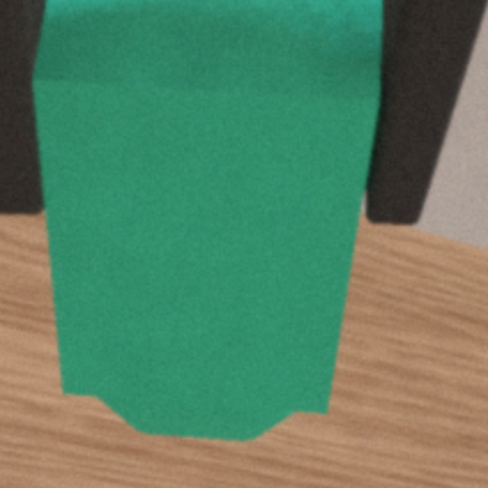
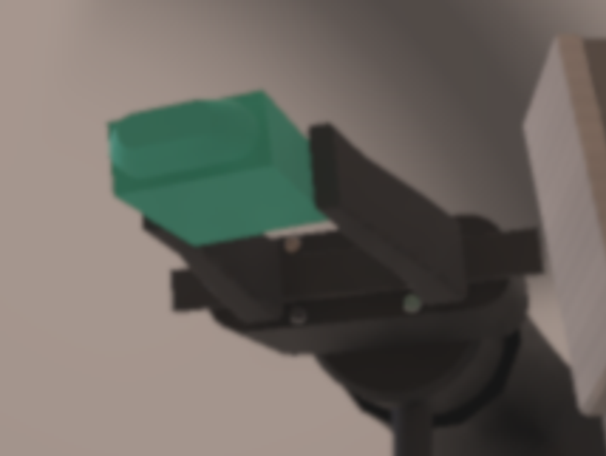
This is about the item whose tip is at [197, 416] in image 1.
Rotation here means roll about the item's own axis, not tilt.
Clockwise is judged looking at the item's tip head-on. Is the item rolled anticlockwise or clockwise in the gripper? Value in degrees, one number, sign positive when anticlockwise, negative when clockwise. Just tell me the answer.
3.1

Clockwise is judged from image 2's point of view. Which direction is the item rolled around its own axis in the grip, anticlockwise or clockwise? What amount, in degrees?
Anticlockwise, 3.1°

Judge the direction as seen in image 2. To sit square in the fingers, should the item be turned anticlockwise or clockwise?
Clockwise
